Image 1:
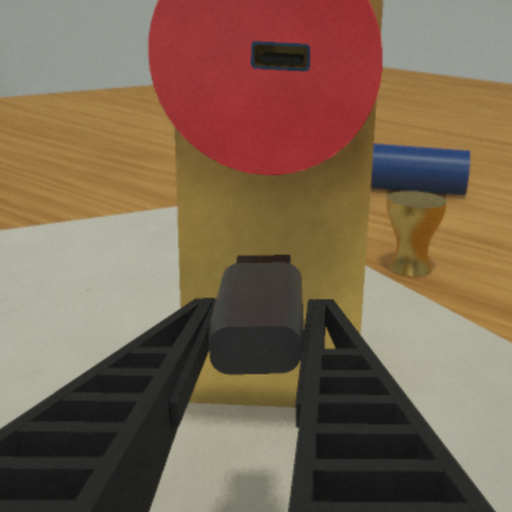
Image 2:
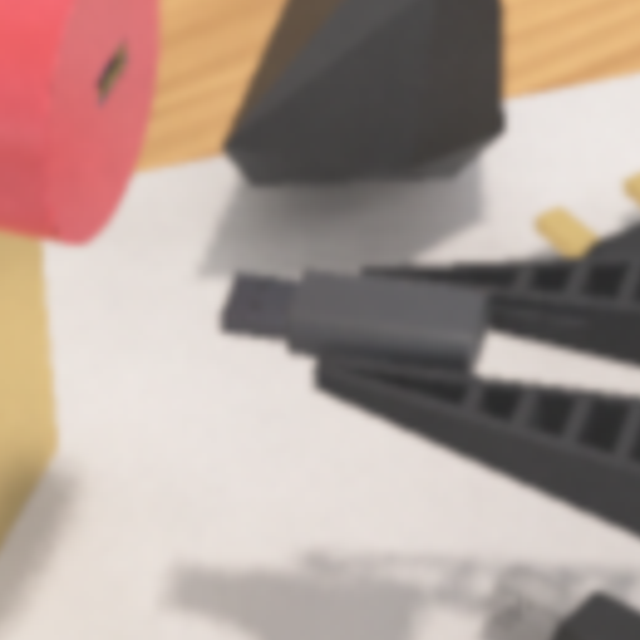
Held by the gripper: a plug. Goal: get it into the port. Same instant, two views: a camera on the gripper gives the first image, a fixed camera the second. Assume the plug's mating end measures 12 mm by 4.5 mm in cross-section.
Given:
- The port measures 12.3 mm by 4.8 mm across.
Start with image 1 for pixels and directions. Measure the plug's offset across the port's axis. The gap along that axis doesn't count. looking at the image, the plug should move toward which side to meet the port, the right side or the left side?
the right side

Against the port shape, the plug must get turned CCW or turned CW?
CW

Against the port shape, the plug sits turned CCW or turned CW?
CCW

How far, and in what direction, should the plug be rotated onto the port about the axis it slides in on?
2 degrees clockwise

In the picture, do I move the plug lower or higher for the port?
Move it higher in the picture.

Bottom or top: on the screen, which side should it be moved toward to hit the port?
top

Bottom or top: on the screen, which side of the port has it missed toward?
bottom

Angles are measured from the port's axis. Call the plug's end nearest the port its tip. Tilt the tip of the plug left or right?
Right
